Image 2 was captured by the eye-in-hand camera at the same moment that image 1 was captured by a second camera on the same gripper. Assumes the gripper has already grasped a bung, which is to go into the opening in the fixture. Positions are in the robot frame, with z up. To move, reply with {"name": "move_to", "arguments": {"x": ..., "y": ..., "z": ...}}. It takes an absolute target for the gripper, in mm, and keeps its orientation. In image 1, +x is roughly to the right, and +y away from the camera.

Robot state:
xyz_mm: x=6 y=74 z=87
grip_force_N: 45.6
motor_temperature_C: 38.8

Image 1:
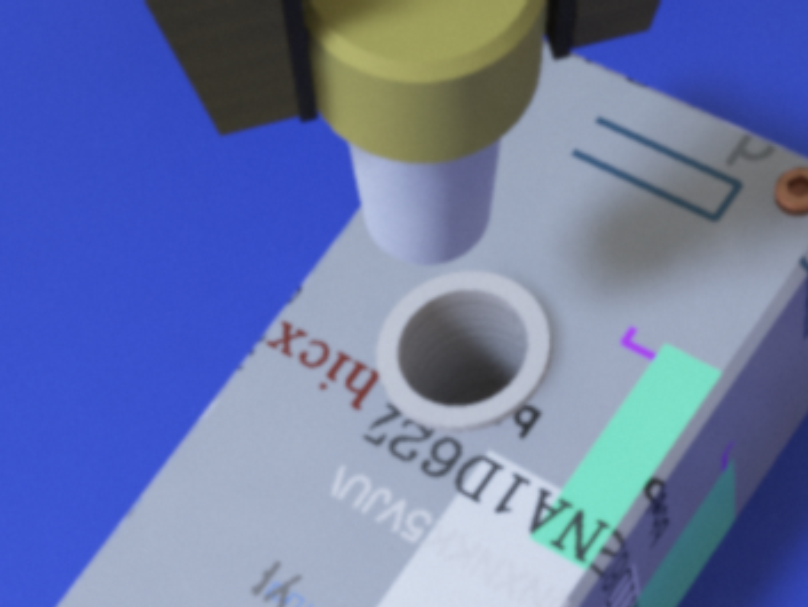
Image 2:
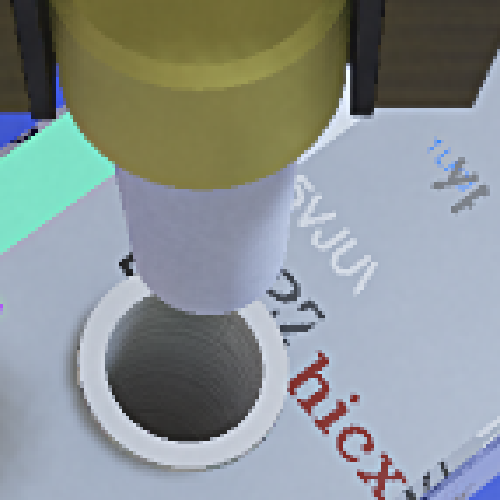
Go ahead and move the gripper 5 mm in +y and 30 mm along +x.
{"name": "move_to", "arguments": {"x": 36, "y": 79, "z": 87}}
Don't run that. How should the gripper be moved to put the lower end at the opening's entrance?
{"name": "move_to", "arguments": {"x": 5, "y": 74, "z": 62}}
